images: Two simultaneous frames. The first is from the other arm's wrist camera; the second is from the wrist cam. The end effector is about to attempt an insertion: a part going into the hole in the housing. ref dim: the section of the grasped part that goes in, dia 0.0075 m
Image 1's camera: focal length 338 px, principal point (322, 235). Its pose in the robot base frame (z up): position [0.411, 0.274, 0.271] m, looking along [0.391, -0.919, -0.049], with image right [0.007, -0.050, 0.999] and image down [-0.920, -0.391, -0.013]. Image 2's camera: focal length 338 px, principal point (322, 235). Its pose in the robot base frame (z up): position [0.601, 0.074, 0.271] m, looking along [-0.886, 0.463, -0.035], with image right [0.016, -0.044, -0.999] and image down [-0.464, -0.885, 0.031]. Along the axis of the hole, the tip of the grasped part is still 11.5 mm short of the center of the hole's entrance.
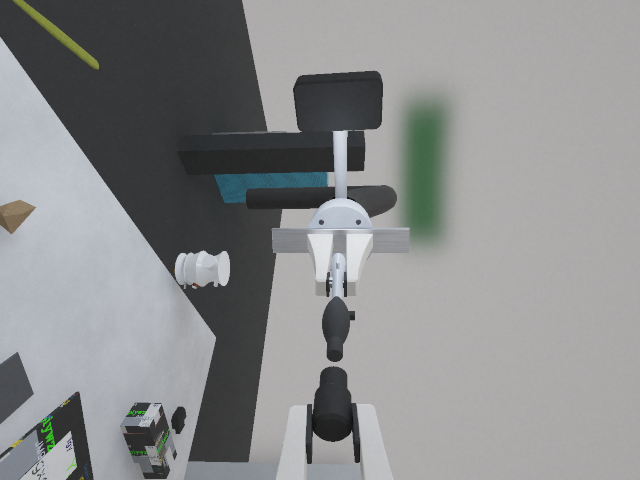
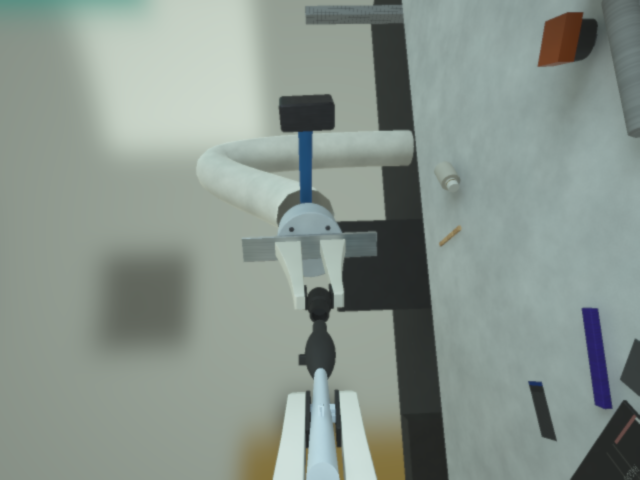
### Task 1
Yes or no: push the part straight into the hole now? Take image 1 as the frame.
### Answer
Yes. It's lined up and straight, so slide it straight in.
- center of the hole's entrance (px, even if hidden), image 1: (333, 376)
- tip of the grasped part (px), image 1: (334, 356)
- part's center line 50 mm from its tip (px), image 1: (337, 292)
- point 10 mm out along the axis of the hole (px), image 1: (334, 358)
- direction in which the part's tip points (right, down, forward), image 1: [-0.06, 0.41, -0.91]
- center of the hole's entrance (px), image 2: (319, 315)
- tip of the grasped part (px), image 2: (319, 325)
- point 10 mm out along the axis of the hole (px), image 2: (319, 324)
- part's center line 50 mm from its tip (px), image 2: (321, 392)
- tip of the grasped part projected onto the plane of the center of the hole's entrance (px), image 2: (319, 315)
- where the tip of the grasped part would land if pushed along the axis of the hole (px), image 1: (333, 376)
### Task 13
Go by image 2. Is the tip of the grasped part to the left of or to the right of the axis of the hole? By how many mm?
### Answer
0.0 mm
